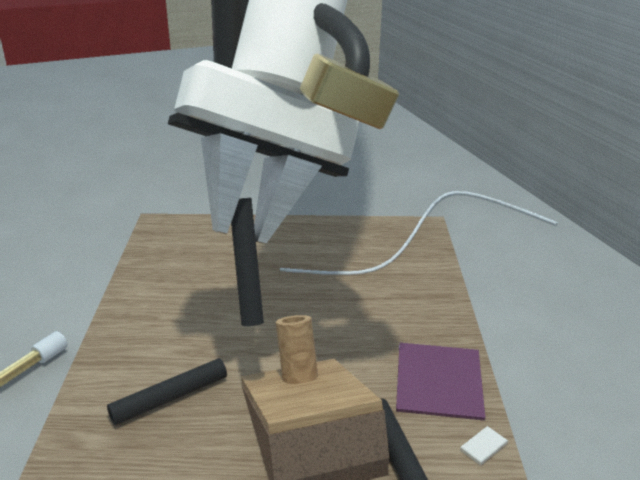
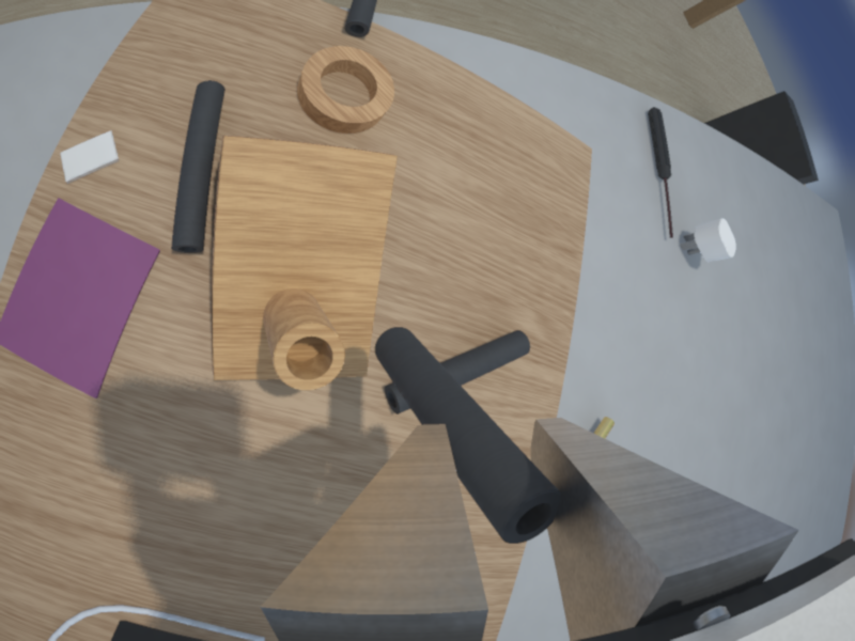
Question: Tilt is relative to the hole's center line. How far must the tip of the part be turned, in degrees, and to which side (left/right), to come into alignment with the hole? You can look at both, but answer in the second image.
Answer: 2 degrees, left
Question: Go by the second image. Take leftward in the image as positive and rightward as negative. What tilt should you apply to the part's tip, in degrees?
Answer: 2°
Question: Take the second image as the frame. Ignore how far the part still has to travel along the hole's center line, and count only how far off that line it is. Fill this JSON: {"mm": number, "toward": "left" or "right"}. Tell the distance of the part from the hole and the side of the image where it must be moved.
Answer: {"mm": 28, "toward": "left"}
